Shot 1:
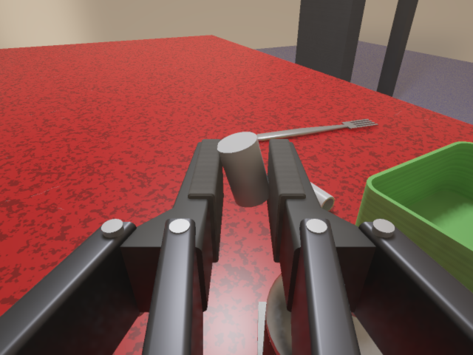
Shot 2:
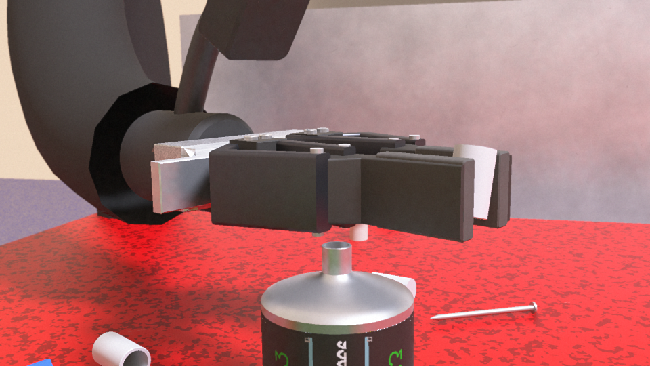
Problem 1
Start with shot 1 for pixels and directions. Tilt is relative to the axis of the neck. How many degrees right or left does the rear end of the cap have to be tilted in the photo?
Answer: 14.3° right.

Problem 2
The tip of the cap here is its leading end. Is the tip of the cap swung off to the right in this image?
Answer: Yes.

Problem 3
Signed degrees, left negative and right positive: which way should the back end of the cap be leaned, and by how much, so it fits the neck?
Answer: +14.3°

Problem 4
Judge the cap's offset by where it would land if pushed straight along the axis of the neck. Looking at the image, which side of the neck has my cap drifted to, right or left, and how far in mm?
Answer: Left, 37.2 mm

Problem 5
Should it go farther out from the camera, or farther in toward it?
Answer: Farther in toward the camera, 23.8 mm.

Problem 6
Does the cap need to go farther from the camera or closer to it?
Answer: Closer to the camera, by 23.8 mm.

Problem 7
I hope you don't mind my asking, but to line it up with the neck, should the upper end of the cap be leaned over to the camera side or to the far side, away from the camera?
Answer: Far side

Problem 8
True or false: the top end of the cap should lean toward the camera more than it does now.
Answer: False

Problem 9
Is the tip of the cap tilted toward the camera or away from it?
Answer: away
